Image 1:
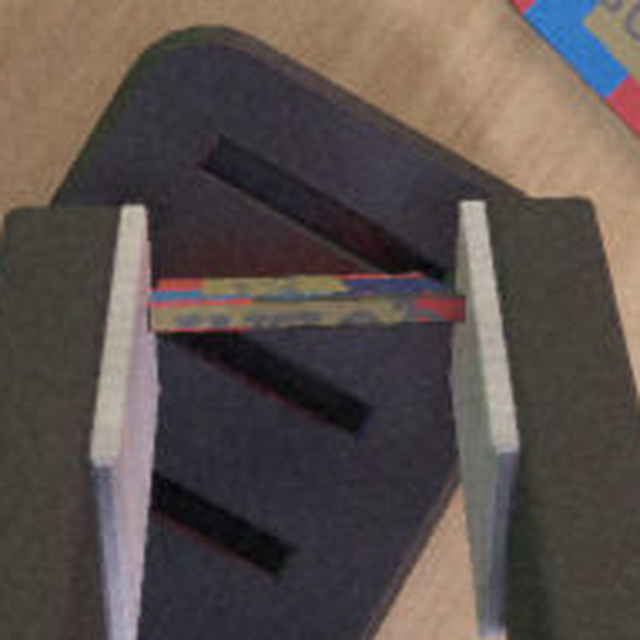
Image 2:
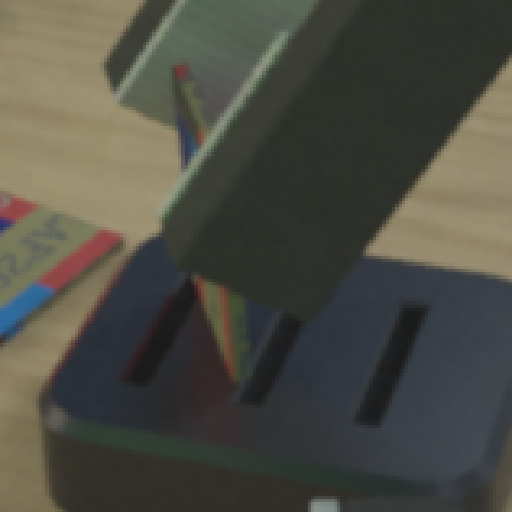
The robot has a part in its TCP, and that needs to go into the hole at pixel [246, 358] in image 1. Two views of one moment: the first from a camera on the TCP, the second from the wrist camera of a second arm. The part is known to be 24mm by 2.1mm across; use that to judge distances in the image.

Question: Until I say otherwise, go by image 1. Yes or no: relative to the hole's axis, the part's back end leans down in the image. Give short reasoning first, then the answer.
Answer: Leading end at (291, 288)
30 mm back along its center line: (308, 311)
If it were straight, that would be at (299, 329)
The difference has a component of 17.2 px up in the image
At about 13.18 px/mm, that's 17.2 / 13.18 = 1.3 mm
Its back end leans asin(1.3 / 30) = 2° that way, so its leading end points down in the image
=> no
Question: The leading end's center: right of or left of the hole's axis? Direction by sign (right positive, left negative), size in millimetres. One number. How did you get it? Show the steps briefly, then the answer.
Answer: Leading end at (291, 288), hole at (246, 358)
Gap along the axis ≈ 0.4 mm
Pushed straight in, it lands at (291, 287)
Its miss has a component of 44.6 px right
Scale that way ≈ 10.79 px/mm
Offset = 44.6 / 10.79 = 4.1 mm
=> 4.1
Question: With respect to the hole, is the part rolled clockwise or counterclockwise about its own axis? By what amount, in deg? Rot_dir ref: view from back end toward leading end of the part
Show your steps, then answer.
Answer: Across its leading end, its midline runs from (161, 292) to (419, 284)
Matched to the hole, that would run from (179, 224) to (402, 351)
So it's rolled about 31° counterclockwise
=> counterclockwise, 31 deg
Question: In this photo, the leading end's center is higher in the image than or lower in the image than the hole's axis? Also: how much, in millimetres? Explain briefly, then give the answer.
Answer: Leading end at (291, 288), hole at (246, 358)
Gap along the axis ≈ 0.4 mm
Pushed straight in, it lands at (291, 287)
Its miss has a component of 69.8 px up in the image
Scale that way ≈ 10.8 px/mm
Offset = 69.8 / 10.8 = 6.5 mm
=> higher, 6.5 mm
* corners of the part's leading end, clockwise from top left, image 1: (160, 280), (419, 273), (419, 296), (161, 303)
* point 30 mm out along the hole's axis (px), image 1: (244, 414)
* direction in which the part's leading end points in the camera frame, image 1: [-0.14, 0.09, 0.99]
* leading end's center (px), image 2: (221, 328)
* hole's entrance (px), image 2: (278, 342)
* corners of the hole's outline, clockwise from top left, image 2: (294, 285), (317, 289), (260, 403), (236, 399)
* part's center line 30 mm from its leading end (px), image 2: (201, 124)
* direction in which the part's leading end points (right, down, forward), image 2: [0.05, 0.82, 0.58]
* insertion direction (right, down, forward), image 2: [0.00, 0.81, 0.58]
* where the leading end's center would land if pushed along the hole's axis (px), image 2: (221, 331)
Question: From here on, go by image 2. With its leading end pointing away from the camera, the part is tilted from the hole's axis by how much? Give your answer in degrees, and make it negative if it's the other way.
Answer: -1
